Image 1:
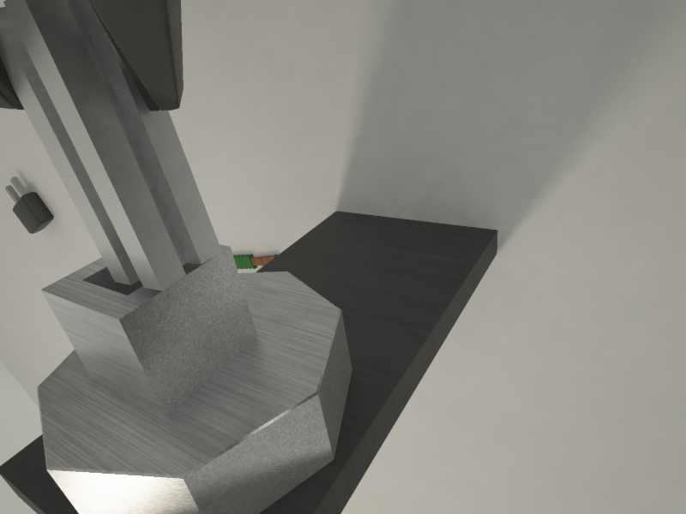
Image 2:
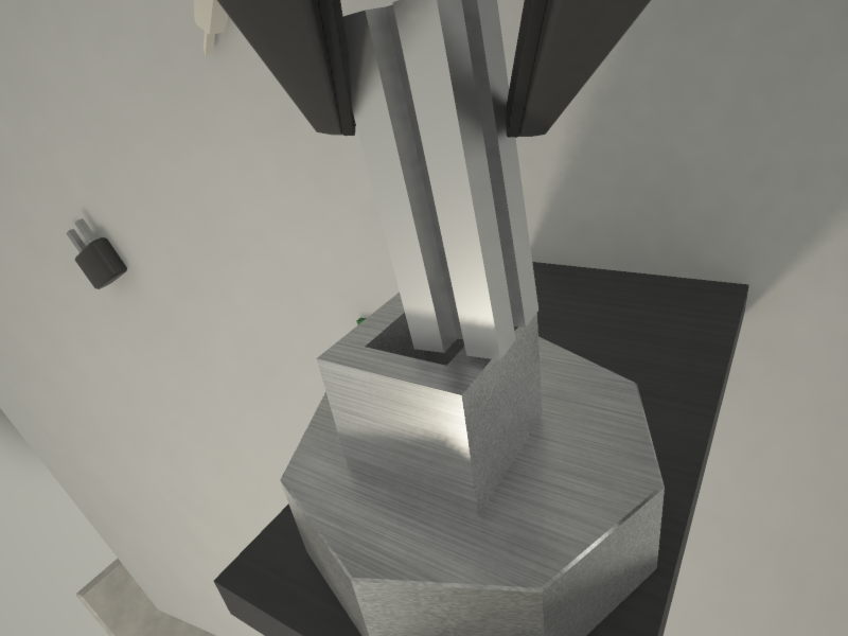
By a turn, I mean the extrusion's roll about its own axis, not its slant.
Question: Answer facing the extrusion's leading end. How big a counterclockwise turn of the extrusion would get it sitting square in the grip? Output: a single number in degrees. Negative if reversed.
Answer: -30.7
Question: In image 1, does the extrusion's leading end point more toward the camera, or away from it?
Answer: away
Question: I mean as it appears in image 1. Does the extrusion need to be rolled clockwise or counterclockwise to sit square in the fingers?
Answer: counterclockwise
